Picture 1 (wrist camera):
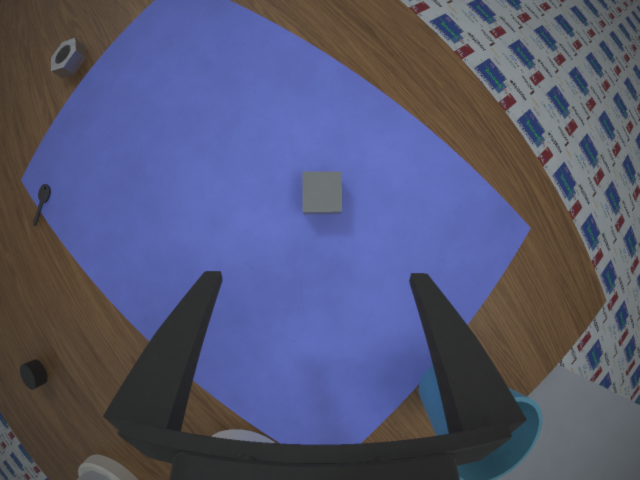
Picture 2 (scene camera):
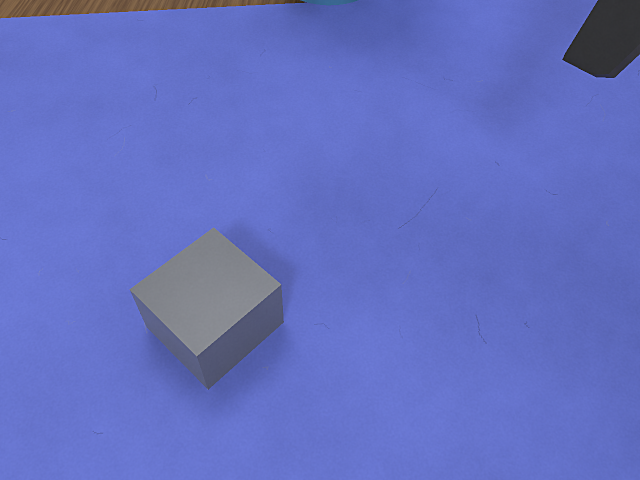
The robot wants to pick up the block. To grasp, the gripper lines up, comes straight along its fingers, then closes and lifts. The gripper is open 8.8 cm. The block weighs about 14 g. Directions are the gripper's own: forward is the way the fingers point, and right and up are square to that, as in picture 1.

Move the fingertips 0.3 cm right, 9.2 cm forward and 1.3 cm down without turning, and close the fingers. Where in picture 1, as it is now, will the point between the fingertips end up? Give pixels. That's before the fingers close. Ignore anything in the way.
[321, 206]

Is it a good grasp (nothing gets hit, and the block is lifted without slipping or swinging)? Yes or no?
Yes
